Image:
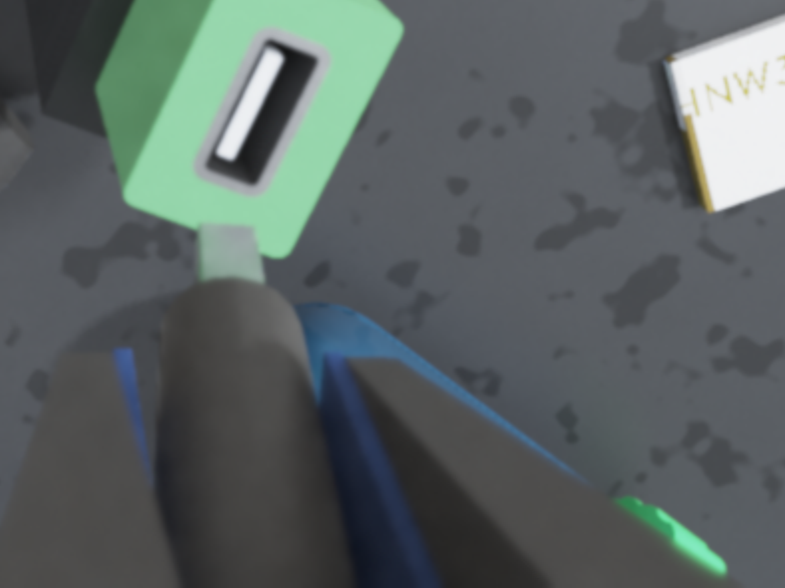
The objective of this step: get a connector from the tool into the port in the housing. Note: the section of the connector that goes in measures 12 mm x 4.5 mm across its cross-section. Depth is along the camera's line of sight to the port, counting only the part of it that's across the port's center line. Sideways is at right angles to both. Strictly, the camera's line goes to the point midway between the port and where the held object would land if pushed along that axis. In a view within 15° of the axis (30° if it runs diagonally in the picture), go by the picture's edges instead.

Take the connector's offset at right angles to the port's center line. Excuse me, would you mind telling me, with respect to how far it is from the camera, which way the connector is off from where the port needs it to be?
Too far from the camera

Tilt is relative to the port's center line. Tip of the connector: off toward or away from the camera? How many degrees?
Away, 8°

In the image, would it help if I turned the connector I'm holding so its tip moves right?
No

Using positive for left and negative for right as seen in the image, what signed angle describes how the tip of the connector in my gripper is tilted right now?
-6°

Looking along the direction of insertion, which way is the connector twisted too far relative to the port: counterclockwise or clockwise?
counterclockwise

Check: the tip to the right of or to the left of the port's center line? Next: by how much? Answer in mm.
Left, 8.9 mm

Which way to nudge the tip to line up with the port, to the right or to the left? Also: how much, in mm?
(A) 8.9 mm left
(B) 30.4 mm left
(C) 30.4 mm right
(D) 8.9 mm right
D

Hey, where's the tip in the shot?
[222, 294]

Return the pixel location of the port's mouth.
[261, 113]

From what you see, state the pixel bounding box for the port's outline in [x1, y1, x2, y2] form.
[202, 35, 321, 188]

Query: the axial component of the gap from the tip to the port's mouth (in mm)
8.9 mm

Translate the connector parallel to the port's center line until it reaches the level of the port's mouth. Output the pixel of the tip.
[203, 241]
